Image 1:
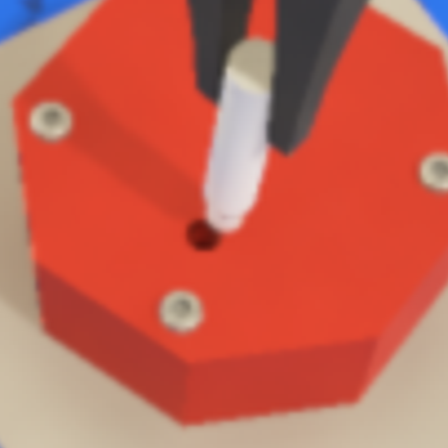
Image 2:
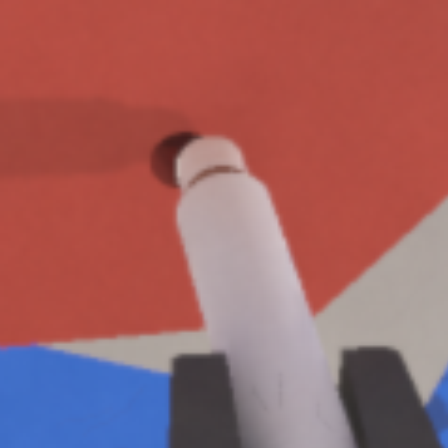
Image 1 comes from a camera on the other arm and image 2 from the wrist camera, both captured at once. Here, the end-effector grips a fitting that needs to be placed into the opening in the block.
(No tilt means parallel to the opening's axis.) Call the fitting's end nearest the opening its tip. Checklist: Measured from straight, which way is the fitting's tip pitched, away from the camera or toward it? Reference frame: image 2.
The tip is pitched 3.3° toward the camera.
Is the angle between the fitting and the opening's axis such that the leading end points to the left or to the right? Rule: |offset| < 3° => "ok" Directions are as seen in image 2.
left
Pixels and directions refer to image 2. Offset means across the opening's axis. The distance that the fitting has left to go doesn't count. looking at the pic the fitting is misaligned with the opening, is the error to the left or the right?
to the right
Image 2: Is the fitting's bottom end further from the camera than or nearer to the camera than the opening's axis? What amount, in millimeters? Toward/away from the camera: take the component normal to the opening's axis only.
2 mm nearer
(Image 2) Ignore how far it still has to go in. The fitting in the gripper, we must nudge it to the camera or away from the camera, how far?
Away from the camera, 2 mm.
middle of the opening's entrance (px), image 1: [204, 234]
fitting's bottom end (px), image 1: [224, 214]
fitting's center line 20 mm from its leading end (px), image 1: [240, 145]
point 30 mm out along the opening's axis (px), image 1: [214, 112]
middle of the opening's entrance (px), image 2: [183, 160]
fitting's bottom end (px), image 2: [208, 162]
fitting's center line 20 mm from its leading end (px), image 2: [255, 312]
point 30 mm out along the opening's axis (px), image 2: [212, 380]
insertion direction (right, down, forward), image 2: [-0.01, -0.51, 0.86]
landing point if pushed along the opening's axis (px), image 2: [204, 135]
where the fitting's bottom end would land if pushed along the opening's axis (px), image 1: [222, 230]
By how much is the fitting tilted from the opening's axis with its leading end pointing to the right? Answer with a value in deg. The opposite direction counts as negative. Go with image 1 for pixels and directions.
-3.3
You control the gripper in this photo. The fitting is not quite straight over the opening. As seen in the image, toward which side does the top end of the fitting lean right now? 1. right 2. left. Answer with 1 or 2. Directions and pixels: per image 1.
1
